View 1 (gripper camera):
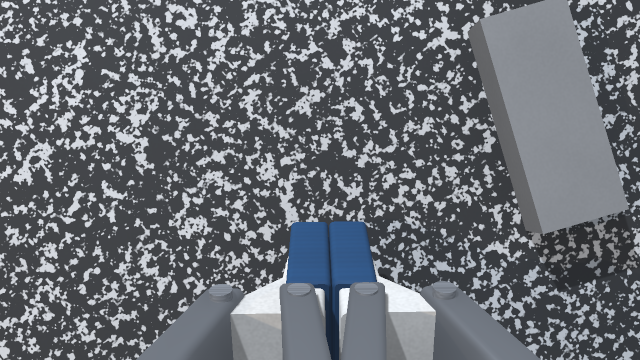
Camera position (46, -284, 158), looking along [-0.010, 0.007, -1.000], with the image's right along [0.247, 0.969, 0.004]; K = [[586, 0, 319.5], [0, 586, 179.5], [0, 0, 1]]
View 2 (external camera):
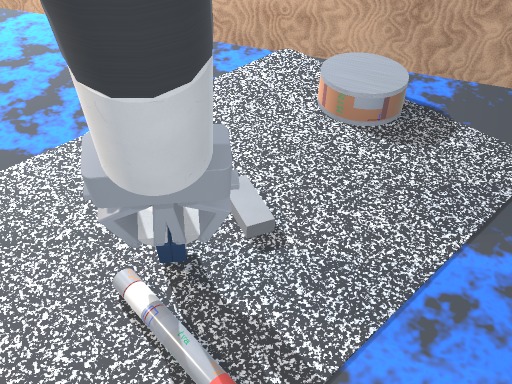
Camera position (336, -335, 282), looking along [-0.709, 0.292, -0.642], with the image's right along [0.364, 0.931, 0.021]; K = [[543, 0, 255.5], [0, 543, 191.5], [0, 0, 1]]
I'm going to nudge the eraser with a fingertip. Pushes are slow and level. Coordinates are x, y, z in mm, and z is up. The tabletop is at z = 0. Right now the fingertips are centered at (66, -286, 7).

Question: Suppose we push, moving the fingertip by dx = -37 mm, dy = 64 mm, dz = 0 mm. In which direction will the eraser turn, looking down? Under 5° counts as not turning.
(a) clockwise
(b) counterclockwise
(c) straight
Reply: a

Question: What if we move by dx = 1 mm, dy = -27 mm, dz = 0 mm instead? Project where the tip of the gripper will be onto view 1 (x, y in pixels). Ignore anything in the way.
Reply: (230, 296)
